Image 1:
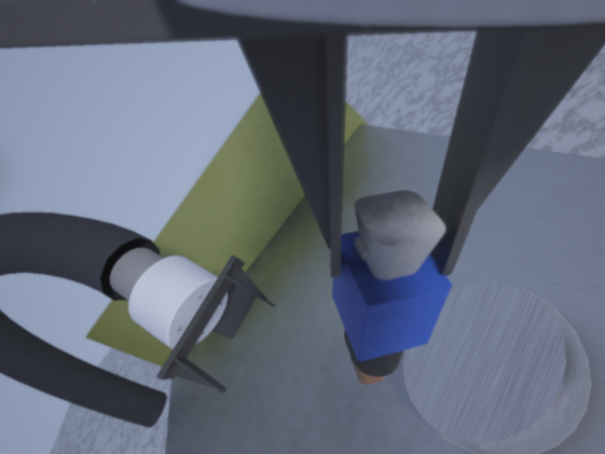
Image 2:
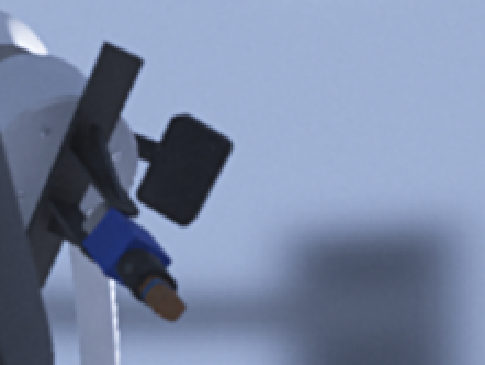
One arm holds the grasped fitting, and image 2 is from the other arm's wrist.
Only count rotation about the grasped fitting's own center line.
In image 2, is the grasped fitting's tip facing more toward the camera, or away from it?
toward

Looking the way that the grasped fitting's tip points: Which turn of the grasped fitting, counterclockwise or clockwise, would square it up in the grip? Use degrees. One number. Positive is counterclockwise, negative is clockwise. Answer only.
-16
